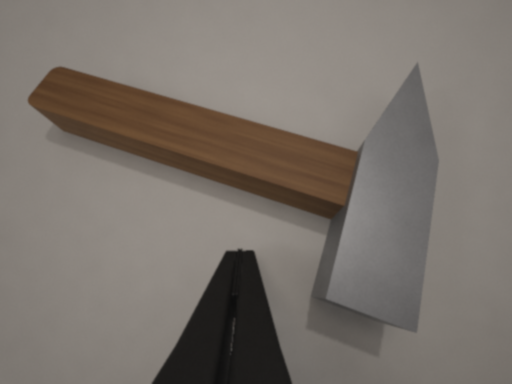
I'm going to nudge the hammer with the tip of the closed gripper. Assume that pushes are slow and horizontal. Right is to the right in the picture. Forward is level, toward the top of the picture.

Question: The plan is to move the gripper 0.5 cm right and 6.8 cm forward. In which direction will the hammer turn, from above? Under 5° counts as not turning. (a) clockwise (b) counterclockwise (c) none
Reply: a

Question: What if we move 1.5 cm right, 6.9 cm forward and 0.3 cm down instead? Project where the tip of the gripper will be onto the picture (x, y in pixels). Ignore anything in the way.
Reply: [270, 133]

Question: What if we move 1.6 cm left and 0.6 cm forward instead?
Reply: [207, 245]
